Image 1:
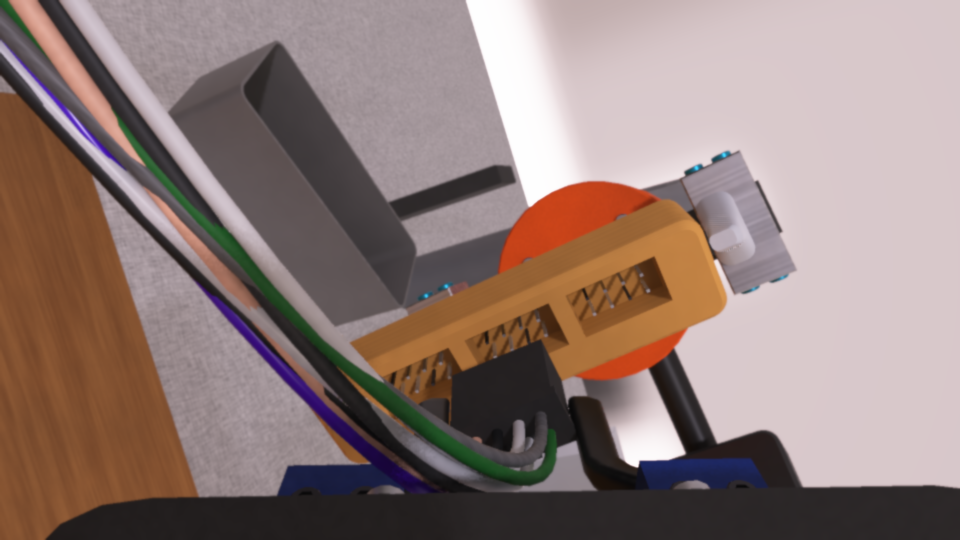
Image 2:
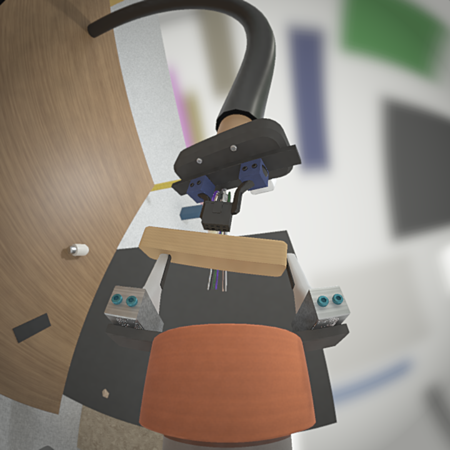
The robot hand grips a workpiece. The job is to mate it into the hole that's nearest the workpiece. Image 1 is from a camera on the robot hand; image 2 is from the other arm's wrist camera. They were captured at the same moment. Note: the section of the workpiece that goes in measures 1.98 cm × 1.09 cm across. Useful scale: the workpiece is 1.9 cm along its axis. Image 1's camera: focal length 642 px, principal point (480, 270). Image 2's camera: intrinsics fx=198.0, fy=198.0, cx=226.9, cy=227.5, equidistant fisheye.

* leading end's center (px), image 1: (507, 376)
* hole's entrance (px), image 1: (517, 342)
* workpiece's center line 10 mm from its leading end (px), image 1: (509, 406)
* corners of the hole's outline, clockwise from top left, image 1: (464, 340), (548, 303), (569, 344), (487, 380)
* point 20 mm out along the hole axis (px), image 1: (524, 394)
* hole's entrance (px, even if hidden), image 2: (217, 242)
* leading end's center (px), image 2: (215, 227)
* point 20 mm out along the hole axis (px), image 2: (222, 218)
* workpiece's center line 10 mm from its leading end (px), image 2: (218, 216)
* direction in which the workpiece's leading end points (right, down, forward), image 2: [-0.15, 0.87, -0.47]
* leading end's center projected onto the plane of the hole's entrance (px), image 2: (212, 242)
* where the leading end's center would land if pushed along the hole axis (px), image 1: (503, 348)

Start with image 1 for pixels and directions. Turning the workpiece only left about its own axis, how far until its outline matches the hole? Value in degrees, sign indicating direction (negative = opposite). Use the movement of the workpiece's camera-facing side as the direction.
1

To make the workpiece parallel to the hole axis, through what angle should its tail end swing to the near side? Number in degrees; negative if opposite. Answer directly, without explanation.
1

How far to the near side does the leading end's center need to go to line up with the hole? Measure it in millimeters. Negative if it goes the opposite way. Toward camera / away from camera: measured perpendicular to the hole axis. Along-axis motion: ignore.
1.1

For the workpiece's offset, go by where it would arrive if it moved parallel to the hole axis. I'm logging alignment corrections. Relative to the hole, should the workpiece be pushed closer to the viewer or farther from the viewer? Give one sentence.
It should be pushed closer to the viewer.

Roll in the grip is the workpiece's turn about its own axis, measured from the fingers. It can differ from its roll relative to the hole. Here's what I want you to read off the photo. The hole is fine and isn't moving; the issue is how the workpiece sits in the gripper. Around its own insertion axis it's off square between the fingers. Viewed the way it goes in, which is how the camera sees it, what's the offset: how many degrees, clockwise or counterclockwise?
25 degrees counterclockwise

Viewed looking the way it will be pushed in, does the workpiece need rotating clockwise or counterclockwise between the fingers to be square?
clockwise

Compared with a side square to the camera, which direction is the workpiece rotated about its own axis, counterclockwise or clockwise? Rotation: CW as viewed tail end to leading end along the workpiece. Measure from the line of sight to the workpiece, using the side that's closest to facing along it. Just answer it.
counterclockwise

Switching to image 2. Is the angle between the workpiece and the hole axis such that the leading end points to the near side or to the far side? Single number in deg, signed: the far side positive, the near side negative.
0
